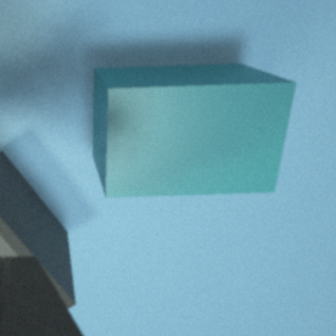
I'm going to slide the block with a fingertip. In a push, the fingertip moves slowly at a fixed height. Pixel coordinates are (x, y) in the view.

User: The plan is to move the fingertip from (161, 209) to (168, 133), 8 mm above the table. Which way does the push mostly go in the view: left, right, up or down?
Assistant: up

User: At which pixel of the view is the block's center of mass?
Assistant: (177, 125)

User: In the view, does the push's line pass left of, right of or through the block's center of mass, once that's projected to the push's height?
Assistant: Through it

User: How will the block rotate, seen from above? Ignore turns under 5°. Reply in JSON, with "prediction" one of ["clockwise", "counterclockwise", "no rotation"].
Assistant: {"prediction": "no rotation"}
